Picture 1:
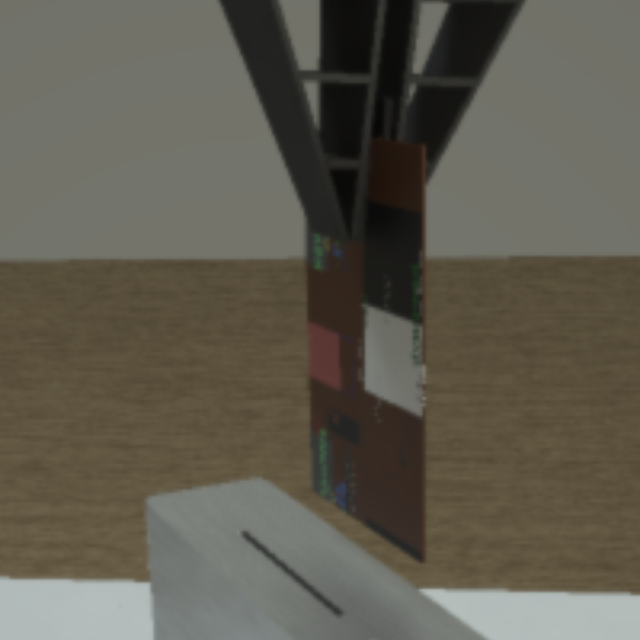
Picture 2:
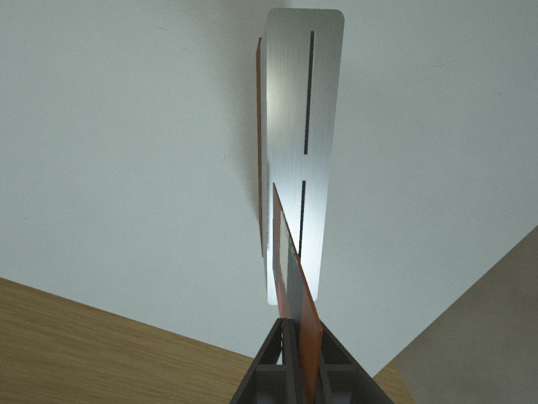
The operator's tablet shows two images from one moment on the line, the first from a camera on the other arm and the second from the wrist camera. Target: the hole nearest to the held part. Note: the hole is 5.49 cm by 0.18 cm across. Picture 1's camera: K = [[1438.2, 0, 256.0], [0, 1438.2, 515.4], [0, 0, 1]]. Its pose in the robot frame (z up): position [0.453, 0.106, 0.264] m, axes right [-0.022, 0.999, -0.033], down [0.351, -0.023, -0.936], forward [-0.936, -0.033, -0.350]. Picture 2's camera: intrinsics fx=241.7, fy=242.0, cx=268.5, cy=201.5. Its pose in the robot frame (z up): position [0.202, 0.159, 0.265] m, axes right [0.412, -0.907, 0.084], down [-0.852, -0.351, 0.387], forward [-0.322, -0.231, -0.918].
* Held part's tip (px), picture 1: (364, 525)
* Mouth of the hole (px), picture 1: (288, 569)
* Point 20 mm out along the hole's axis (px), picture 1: (285, 486)
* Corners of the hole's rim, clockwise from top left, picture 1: (238, 532), (245, 531), (344, 612), (336, 614)
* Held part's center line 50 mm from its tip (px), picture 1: (361, 307)
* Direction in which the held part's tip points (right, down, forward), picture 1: [0.04, 0.94, 0.34]
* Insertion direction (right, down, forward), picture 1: [0.03, 0.94, 0.35]
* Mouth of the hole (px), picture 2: (301, 224)
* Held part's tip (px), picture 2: (273, 228)
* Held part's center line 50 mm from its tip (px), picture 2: (286, 295)
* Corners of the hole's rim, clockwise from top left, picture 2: (302, 181), (305, 181), (300, 261), (297, 261)
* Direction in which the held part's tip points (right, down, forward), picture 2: [-0.09, -0.40, 0.91]
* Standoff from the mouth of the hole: 8.6 mm
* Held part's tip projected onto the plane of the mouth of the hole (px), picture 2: (271, 221)
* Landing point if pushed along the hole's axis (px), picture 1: (365, 560)
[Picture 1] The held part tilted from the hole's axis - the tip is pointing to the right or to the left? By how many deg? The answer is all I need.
0°
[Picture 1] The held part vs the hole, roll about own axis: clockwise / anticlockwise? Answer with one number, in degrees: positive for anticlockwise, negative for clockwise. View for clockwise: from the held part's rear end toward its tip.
0
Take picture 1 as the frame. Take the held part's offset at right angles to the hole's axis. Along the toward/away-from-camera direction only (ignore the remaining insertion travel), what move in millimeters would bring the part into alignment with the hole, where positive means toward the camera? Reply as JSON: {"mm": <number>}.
{"mm": 5.0}
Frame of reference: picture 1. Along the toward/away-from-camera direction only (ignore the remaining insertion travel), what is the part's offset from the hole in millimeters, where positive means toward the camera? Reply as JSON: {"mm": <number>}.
{"mm": -5.0}
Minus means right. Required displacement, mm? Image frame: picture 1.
17.6 mm
